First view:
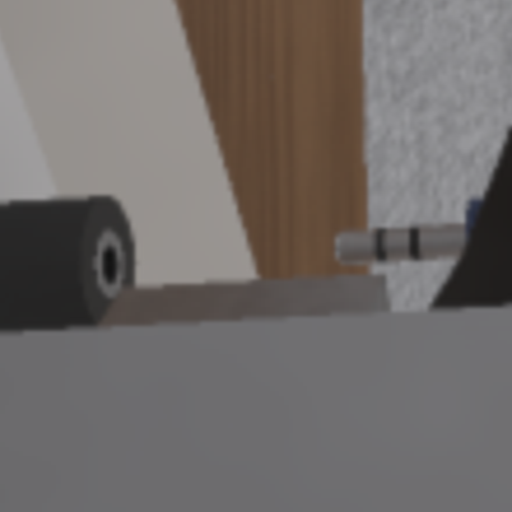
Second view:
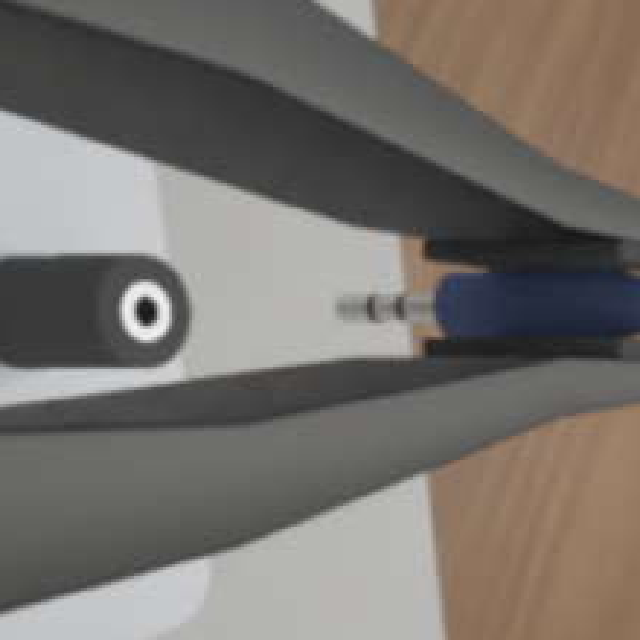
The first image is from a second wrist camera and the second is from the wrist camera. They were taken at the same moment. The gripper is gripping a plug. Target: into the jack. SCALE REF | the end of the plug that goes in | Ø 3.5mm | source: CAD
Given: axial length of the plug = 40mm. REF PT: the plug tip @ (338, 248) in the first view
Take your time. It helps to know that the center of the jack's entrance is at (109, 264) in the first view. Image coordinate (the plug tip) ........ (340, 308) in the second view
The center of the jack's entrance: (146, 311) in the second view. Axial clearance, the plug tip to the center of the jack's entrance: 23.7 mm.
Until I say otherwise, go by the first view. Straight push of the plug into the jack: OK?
Yes. It's lined up and straight, so guide it straight in.
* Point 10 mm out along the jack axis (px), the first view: (206, 258)
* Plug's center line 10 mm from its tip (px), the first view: (435, 242)
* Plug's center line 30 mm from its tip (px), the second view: (586, 305)
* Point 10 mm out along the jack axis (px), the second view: (228, 311)
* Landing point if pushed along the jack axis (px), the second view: (146, 309)
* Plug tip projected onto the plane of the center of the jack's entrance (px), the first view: (109, 262)
